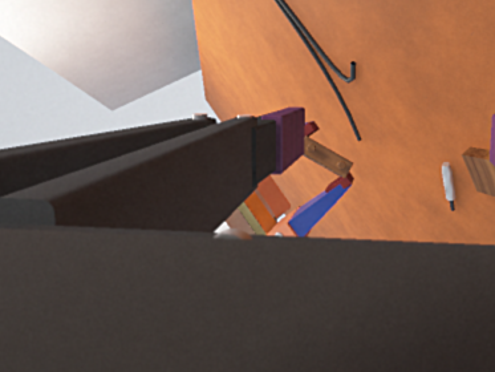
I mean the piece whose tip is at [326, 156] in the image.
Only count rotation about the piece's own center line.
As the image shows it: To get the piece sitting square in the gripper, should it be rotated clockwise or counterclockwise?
clockwise
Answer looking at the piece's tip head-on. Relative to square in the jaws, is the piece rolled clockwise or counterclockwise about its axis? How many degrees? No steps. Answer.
counterclockwise, 25 degrees
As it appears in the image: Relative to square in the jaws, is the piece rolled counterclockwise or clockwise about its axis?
counterclockwise
